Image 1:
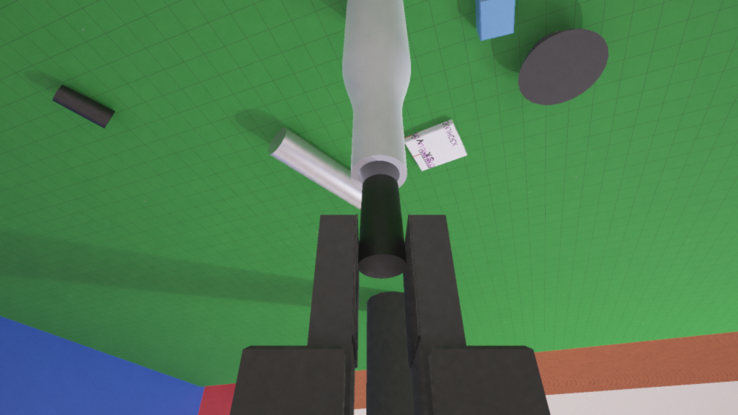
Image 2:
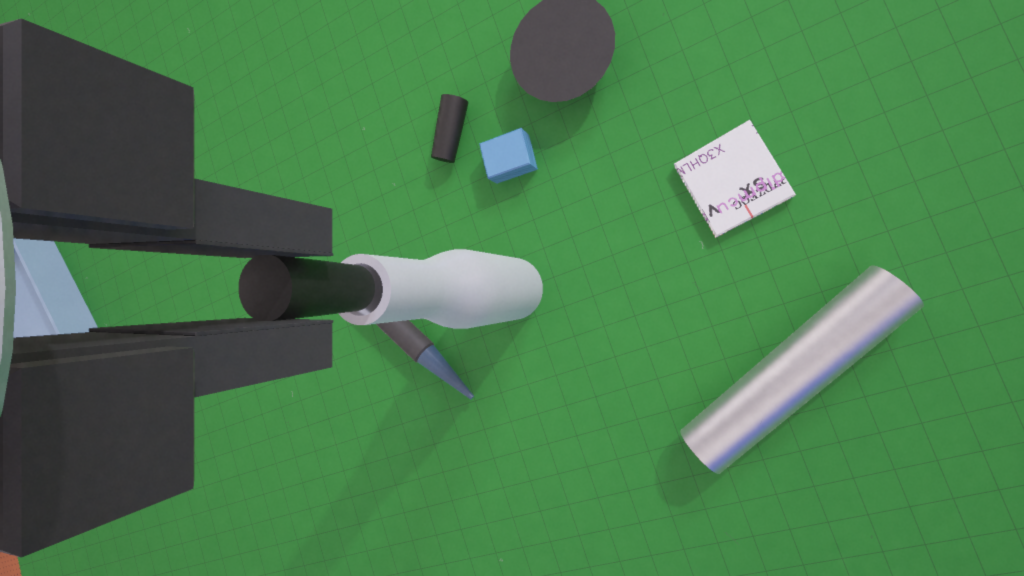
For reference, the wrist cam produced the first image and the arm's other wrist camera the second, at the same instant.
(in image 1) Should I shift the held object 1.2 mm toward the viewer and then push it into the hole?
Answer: Yes. It's already straight, so go ahead.
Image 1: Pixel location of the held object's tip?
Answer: (380, 186)
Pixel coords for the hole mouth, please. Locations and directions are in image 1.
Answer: (378, 175)
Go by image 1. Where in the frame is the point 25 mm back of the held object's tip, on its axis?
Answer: (382, 256)
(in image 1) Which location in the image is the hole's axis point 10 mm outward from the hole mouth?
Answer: (379, 200)
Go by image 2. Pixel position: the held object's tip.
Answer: (355, 288)
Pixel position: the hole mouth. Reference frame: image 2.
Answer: (360, 289)
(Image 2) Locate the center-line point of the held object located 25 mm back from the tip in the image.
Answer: (277, 288)
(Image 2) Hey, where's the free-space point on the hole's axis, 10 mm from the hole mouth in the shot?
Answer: (334, 289)
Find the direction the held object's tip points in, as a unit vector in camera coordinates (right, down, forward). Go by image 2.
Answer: [0.33, 0.00, 0.95]
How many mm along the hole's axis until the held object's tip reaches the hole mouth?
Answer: 3.6 mm
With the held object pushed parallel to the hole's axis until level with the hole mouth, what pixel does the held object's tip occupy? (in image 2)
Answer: (364, 288)
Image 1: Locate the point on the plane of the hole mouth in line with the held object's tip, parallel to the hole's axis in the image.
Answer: (380, 177)
